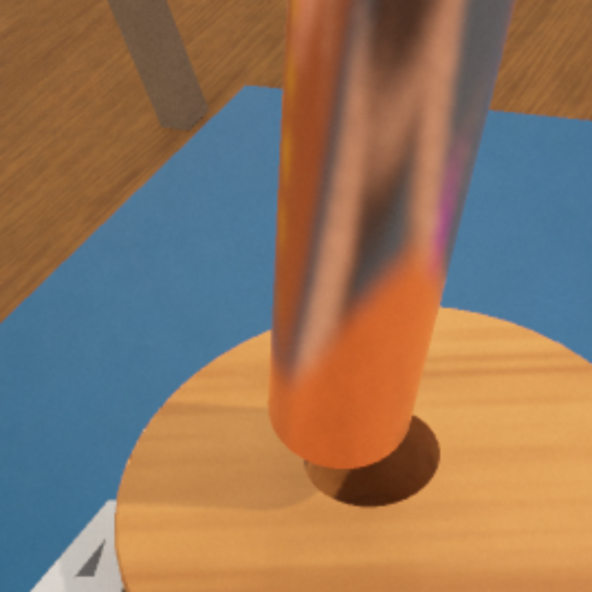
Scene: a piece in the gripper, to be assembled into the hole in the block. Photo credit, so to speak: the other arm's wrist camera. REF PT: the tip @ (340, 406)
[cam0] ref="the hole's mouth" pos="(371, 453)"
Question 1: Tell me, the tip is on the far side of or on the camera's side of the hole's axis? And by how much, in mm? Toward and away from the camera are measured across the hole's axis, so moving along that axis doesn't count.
camera's side, 2 mm
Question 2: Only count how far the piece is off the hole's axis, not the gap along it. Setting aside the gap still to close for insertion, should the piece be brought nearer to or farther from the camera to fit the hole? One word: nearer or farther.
farther
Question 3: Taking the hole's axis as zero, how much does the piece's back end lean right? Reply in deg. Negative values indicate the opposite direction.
7
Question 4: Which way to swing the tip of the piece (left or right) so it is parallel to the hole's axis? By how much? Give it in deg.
right, 7 degrees
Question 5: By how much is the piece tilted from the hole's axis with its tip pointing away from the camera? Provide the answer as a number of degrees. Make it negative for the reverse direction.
12
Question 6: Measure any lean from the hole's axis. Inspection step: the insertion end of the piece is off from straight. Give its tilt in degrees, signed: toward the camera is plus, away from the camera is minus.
-12°
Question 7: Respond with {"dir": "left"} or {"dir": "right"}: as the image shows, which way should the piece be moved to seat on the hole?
{"dir": "right"}
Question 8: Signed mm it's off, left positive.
2 mm
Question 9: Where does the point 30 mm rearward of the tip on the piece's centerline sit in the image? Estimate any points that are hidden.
(381, 131)
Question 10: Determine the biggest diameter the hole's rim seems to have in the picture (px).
136 px
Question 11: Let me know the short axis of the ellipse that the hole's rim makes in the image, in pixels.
101 px
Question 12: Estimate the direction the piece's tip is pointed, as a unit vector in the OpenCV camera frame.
[-0.13, 0.58, 0.80]
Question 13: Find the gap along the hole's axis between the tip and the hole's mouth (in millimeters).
9 mm
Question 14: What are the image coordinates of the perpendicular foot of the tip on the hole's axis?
(368, 385)
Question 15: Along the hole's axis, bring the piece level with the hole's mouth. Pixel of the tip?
(346, 474)
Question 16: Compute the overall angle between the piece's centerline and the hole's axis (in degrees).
14 degrees
